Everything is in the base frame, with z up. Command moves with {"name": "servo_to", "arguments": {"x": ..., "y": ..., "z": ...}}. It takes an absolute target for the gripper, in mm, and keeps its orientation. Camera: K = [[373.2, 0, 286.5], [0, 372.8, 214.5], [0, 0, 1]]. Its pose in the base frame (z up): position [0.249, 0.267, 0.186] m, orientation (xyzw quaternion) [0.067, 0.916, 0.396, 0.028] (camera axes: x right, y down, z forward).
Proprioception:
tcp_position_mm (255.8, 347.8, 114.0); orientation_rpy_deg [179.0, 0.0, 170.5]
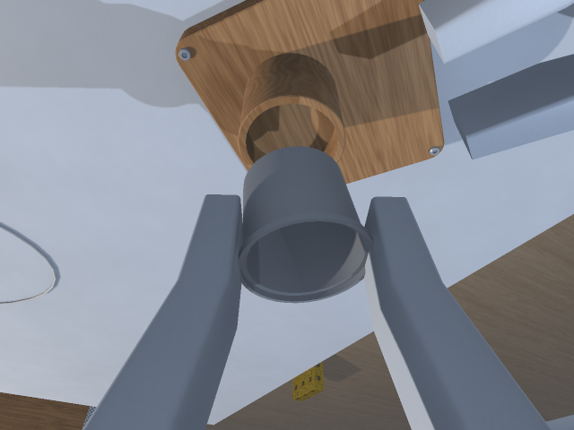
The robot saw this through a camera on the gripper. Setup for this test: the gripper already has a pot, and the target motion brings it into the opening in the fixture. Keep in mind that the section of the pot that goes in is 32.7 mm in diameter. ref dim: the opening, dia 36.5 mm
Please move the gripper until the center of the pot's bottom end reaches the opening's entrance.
{"name": "servo_to", "arguments": {"x": 256.7, "y": 353.5, "z": 82.9}}
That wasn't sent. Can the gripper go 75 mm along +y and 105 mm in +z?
{"name": "servo_to", "arguments": {"x": 255.8, "y": 422.8, "z": 219.0}}
